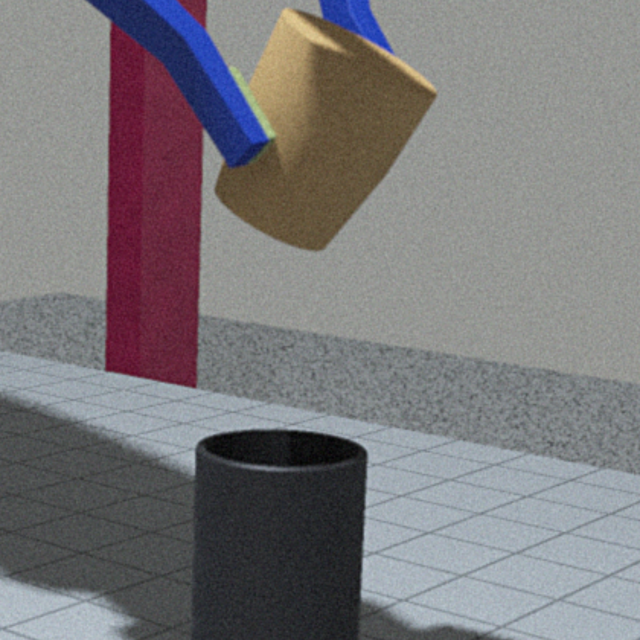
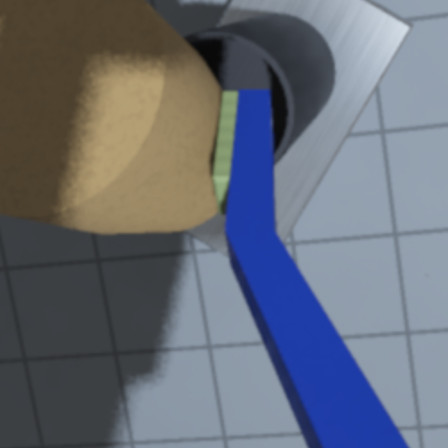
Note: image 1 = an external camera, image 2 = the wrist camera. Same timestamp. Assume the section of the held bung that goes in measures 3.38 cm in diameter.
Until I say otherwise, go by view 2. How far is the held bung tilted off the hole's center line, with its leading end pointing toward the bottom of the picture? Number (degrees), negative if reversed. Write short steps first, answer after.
Leading end at (176, 157)
30 mm back along its center line: (82, 107)
If it were straight, that would be at (112, 202)
The difference has a component of 89.1 px toward the top of the picture
At about 6.75 px/mm, that's 89.1 / 6.75 = 13.2 mm
Its rear end leans asin(13.2 / 30) = 26° that way, so its leading end points toward the bottom of the picture
So: 26

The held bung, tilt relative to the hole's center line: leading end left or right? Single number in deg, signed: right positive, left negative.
10

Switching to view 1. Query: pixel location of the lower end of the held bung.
(270, 216)

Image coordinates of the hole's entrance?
(281, 447)

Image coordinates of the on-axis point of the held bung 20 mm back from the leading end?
(315, 134)

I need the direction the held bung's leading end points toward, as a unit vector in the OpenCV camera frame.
[-0.45, 0.81, 0.39]

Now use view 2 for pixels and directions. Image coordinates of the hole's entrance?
(216, 110)

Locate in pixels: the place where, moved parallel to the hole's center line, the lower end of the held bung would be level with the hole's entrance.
(243, 109)

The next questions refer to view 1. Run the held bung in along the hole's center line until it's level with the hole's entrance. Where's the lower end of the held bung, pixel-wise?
(262, 452)

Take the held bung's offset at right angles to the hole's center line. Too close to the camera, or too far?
Too close.

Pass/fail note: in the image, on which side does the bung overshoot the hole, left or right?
Left

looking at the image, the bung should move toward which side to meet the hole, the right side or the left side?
the right side
